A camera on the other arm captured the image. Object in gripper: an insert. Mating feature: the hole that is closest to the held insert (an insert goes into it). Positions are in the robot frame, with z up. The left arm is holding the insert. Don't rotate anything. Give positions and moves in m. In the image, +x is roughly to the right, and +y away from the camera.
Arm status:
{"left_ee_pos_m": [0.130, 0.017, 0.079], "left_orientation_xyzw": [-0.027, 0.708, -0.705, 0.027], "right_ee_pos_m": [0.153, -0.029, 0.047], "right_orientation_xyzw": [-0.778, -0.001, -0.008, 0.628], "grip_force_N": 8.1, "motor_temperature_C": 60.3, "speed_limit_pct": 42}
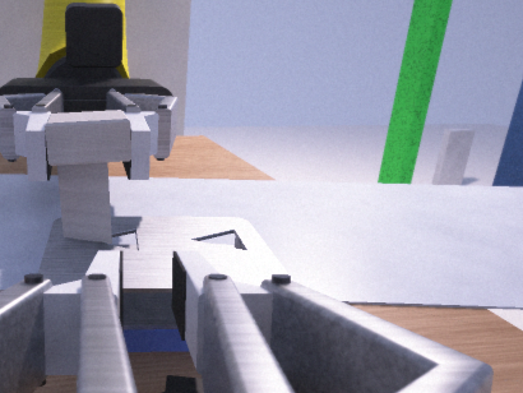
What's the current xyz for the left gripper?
[0.130, 0.017, 0.079]
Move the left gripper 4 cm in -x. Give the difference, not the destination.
[-0.040, 0.000, 0.000]
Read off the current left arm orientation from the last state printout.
[-0.027, 0.708, -0.705, 0.027]
